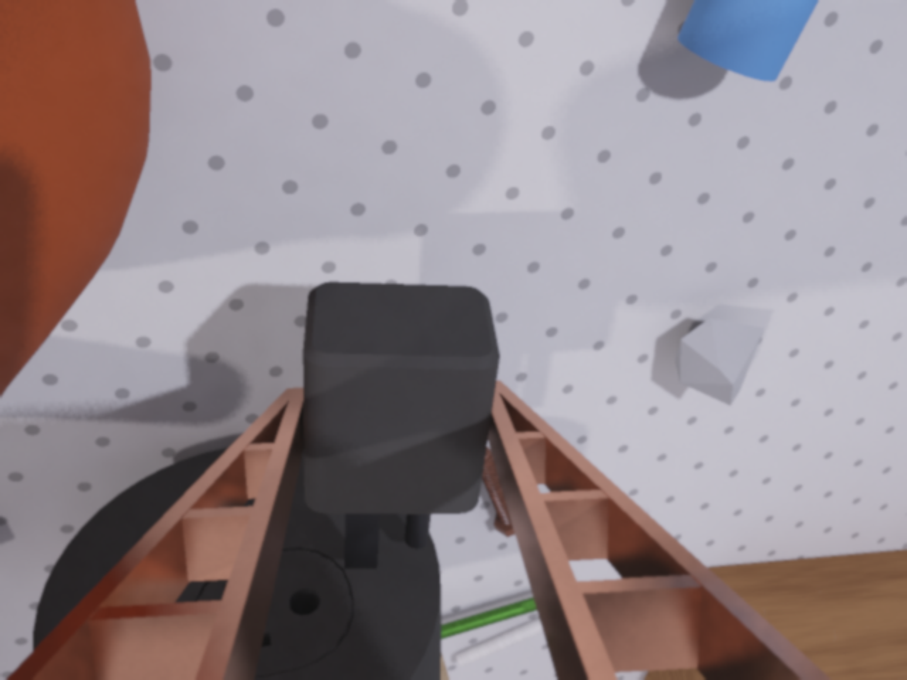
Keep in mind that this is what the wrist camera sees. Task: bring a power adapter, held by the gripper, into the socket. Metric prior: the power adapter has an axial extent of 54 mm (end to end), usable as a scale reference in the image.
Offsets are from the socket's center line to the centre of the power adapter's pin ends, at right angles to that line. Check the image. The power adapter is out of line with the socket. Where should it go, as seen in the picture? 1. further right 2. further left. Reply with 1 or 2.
2

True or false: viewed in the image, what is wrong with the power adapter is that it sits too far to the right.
True

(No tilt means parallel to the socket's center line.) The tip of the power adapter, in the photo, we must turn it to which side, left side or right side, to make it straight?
right

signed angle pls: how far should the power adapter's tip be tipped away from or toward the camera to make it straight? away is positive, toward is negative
+2°

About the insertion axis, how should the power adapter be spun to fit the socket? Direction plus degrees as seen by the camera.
CCW 11°

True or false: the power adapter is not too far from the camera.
False

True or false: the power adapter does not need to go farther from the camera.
True
